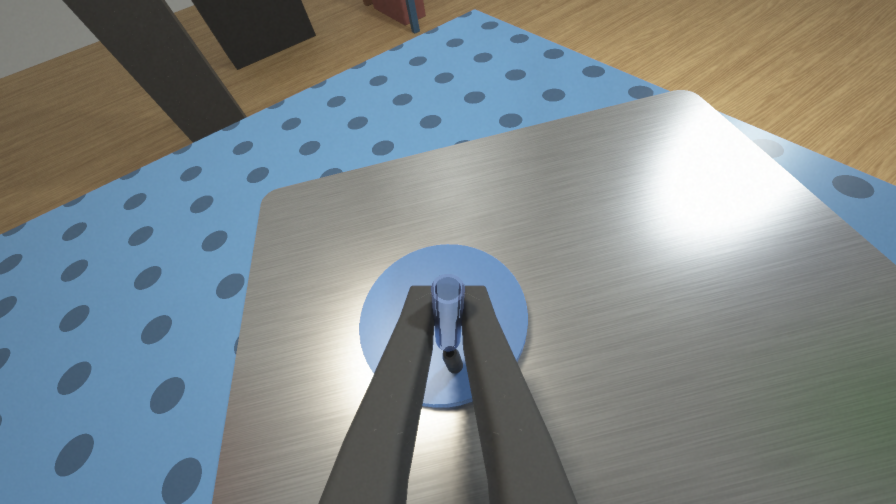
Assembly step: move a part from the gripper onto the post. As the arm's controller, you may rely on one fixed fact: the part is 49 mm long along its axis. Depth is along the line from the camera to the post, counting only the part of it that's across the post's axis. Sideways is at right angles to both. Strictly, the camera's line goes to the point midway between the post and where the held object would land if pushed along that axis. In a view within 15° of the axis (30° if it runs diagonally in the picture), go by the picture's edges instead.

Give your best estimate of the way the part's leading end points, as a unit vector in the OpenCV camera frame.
[0.00, 0.56, 0.83]
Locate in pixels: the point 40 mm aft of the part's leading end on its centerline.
[448, 299]
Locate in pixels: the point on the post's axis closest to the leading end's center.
[447, 348]
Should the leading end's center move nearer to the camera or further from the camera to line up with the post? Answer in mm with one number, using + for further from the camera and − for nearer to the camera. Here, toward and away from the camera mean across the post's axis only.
-4.0
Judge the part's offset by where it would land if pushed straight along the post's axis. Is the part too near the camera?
No
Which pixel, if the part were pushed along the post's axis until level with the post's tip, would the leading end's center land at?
[449, 343]
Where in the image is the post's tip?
[449, 352]
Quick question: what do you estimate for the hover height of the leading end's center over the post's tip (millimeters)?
6.1 mm
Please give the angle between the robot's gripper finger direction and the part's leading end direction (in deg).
64.8°
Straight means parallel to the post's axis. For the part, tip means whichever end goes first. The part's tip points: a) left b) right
a
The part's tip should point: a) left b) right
b
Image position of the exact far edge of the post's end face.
[447, 346]
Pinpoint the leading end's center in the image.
[448, 339]
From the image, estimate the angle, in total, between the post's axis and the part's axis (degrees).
7.8°
